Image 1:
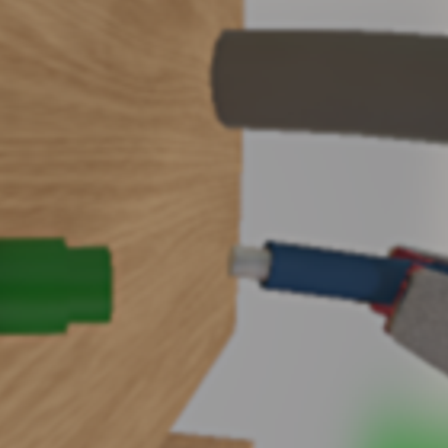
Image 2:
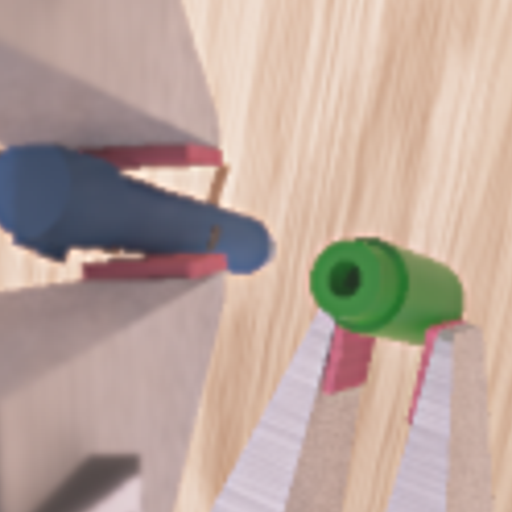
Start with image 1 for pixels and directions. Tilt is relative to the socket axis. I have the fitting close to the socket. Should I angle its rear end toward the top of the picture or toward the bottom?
Top
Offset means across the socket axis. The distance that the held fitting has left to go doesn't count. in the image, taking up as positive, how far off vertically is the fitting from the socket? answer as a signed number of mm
+3 mm
